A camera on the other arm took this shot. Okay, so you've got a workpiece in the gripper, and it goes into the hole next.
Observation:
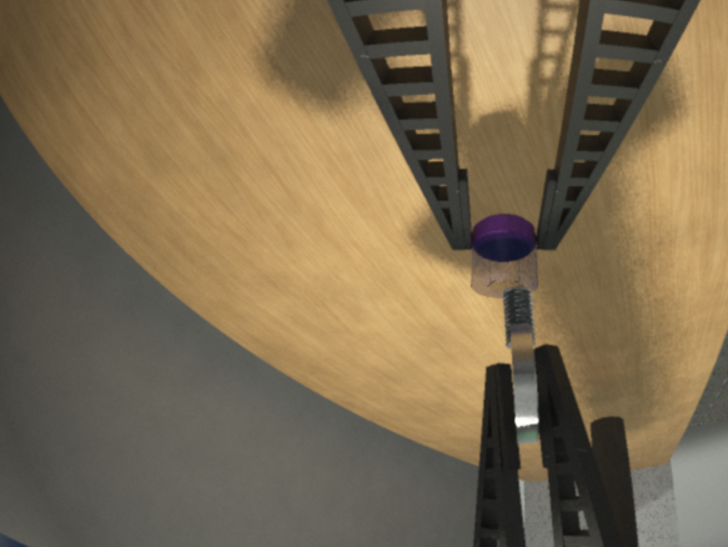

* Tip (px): (516, 291)
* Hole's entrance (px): (504, 287)
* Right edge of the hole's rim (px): (519, 287)
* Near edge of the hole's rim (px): (504, 282)
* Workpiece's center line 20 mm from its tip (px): (521, 349)
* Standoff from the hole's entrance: 3 mm
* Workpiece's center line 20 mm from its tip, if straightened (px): (518, 350)
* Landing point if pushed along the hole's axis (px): (516, 284)
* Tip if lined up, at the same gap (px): (504, 294)
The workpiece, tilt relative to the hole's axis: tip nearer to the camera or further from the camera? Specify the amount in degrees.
2.2° further
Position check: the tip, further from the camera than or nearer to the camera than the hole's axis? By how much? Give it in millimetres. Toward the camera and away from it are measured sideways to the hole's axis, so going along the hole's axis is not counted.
2 mm nearer
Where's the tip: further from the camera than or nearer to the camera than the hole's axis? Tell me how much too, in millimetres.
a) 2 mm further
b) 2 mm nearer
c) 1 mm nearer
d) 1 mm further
b
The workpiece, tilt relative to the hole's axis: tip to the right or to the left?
Left
